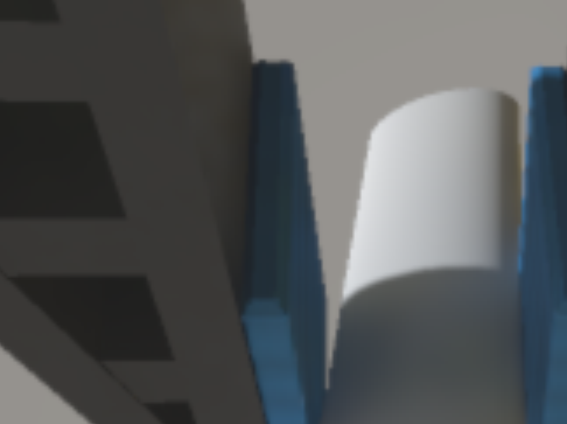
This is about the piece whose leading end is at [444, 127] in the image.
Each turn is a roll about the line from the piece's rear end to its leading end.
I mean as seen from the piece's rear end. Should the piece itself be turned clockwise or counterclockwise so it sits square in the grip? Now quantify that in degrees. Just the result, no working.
clockwise, 18°
